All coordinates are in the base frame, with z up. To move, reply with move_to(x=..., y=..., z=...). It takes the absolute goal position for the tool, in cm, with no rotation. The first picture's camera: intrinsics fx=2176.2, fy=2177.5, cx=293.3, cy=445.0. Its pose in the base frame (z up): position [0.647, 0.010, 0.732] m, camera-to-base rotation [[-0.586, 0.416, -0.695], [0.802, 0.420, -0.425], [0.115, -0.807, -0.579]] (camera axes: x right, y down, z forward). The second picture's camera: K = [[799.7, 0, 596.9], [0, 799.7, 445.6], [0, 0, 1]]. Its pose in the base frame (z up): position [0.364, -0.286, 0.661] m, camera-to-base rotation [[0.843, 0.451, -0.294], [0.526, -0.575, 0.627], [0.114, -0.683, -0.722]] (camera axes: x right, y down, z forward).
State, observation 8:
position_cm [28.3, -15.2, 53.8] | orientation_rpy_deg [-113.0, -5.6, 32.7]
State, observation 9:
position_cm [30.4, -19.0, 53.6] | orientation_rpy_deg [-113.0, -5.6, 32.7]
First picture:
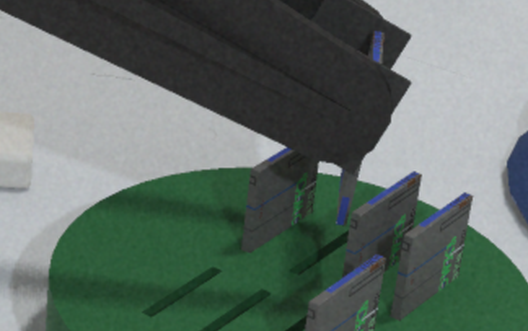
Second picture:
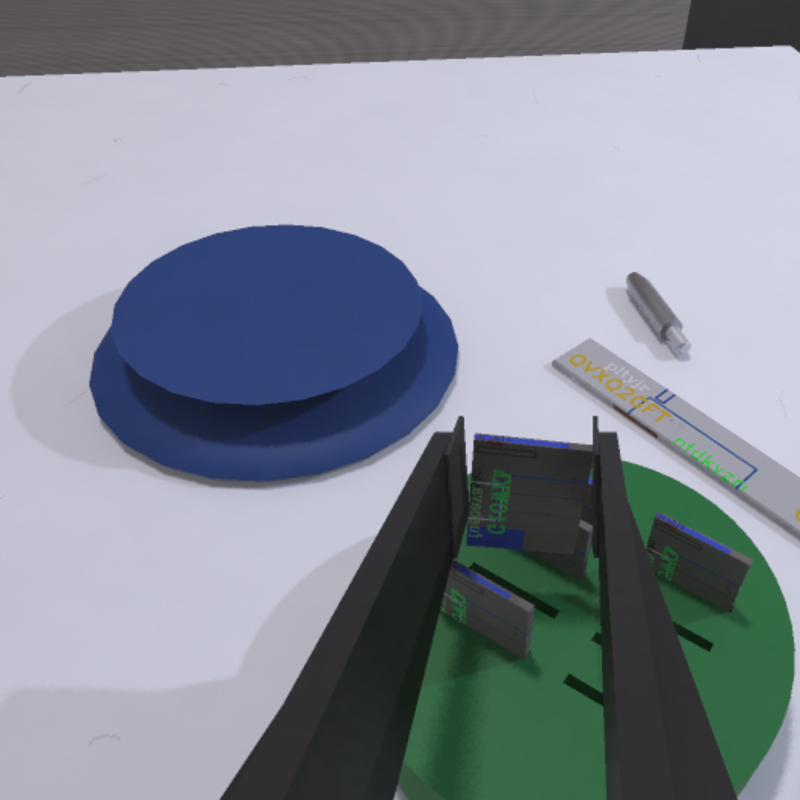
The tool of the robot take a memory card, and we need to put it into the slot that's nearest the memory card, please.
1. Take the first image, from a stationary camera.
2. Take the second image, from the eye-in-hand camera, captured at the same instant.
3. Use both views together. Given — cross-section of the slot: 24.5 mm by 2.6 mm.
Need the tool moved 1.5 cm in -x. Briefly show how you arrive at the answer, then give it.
Now at [30.4, -19.0, 53.6]
Move by [-1.5, 0.0, 0.0]
x: 30.4 - 1.5 = 28.9
y: -19.0 + 0.0 = -19.0
z: 53.6 + 0.0 = 53.6
Answer: move_to(x=28.9, y=-19.0, z=53.6)
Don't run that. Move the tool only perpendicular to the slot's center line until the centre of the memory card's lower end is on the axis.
move_to(x=30.4, y=-19.2, z=53.6)
